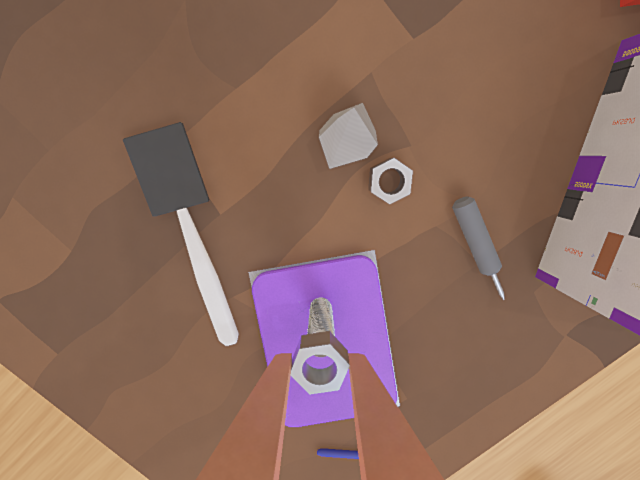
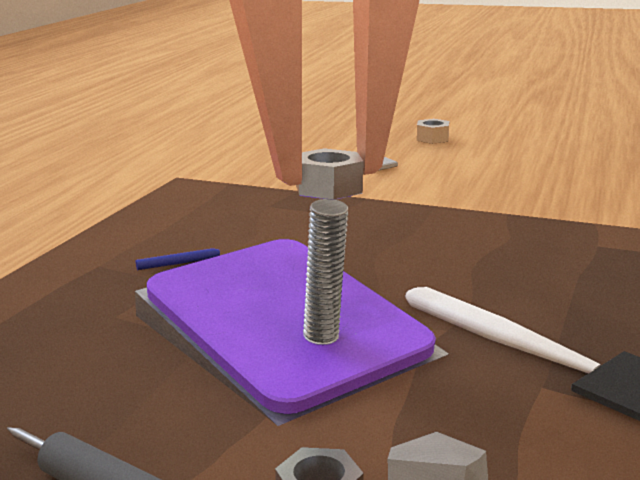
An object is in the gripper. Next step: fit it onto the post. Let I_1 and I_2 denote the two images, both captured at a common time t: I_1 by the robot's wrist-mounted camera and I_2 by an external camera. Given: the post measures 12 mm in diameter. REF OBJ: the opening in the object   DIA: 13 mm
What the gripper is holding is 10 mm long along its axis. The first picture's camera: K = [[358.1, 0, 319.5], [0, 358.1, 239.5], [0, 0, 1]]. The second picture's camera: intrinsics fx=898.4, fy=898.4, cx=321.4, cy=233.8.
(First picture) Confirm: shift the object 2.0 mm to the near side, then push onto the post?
Not yet. Swing the object's rear end 8° to the near side, pivoting on its leading end. Then make that move, and slide it straight on.
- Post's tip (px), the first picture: (321, 344)
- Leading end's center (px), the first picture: (319, 354)
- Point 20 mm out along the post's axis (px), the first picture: (321, 368)
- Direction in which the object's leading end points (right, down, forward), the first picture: [0.01, -0.26, 0.97]
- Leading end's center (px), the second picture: (328, 189)
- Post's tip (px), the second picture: (329, 206)
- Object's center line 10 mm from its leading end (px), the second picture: (328, 157)
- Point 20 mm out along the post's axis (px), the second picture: (333, 144)
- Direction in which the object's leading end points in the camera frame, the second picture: [-0.01, 0.94, 0.33]
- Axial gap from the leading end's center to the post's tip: 4.6 mm
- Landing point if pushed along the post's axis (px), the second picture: (327, 203)
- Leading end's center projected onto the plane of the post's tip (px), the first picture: (319, 349)
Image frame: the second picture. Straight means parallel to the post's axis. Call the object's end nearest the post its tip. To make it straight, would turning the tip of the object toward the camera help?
No
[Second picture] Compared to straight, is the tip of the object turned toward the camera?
Yes
